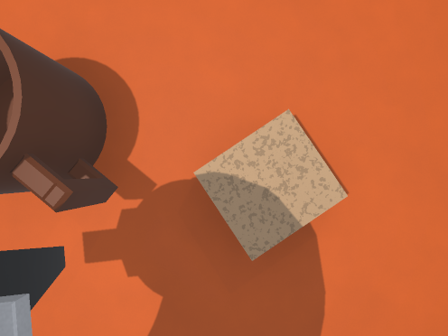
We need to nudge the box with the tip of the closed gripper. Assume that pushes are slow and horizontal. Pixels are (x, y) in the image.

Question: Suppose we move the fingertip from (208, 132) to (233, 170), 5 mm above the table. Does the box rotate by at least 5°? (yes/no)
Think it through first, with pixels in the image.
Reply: In the image, it goes mostly down.
The center of mass is at (269, 183).
The push's line passes left of the center of mass.
Pushing down, left of the center of mass, turns it counterclockwise.
Answer: yes
